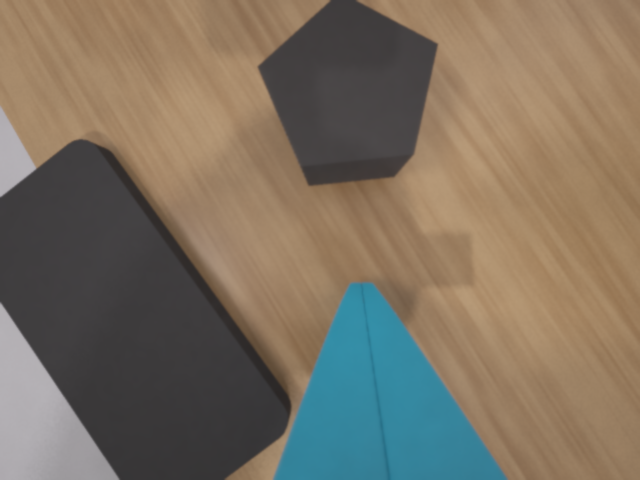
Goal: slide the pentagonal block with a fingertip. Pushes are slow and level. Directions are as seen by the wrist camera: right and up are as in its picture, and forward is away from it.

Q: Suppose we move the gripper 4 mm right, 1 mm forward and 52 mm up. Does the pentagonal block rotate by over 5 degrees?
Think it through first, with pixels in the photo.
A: The push goes from (360, 287) to (370, 148).
In the photo, it goes mostly up.
The center of mass is at (347, 106). Projected to the push's height, it's at (346, 116).
The push's line passes right of the center of mass.
Pushing up, right of the center of mass, turns it counterclockwise.
Answer: Yes.
